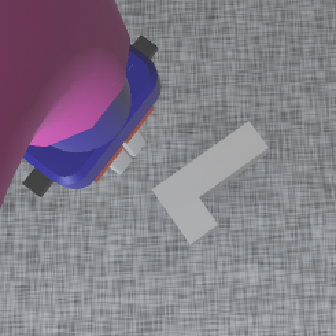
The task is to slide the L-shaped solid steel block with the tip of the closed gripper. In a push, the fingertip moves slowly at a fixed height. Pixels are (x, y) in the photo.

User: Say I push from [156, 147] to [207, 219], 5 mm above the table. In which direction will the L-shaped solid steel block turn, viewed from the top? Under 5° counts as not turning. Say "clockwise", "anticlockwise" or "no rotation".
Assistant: anticlockwise

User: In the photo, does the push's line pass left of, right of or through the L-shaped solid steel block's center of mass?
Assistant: Left of it

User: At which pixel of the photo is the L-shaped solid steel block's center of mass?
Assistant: [207, 182]

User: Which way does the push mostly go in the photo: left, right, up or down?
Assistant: down
